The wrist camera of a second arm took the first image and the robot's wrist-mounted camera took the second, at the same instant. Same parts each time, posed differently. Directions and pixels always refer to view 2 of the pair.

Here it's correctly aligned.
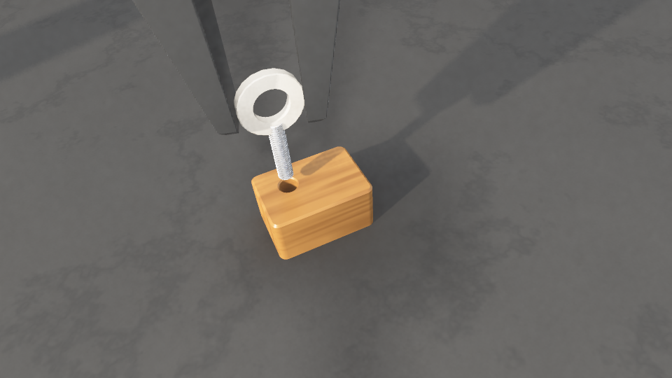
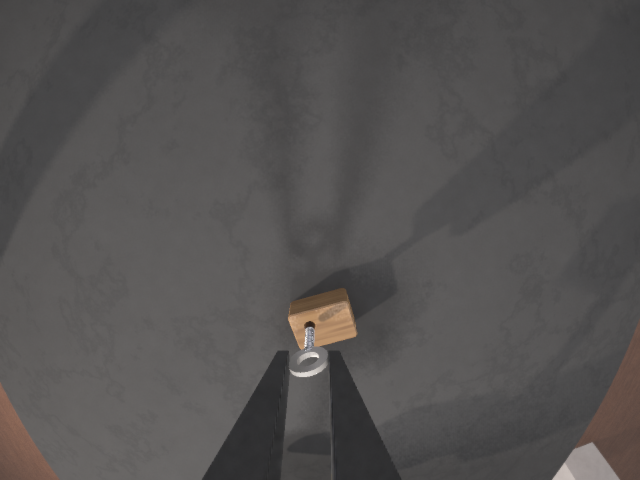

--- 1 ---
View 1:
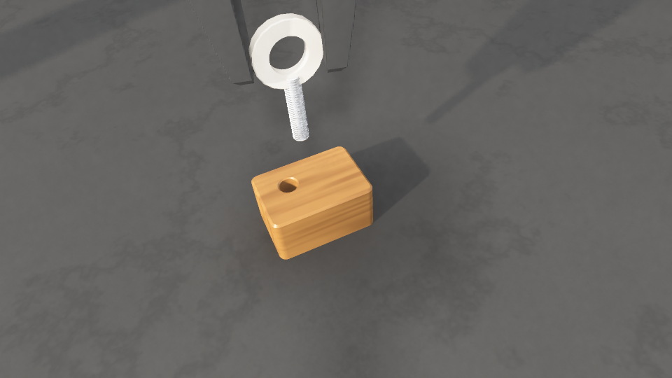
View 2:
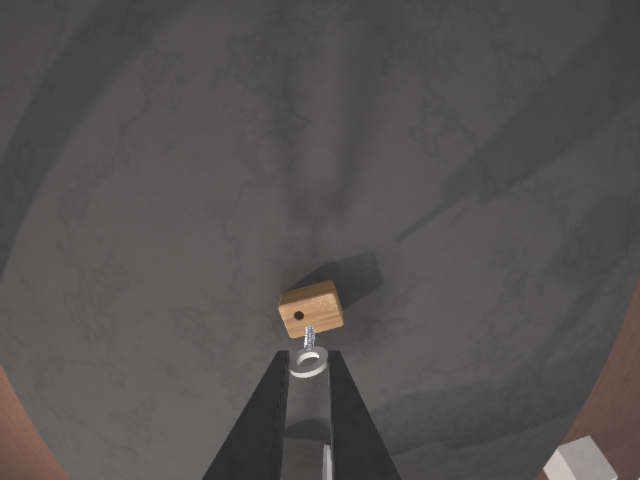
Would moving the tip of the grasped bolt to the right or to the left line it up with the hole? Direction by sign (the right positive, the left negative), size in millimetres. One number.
-6.6
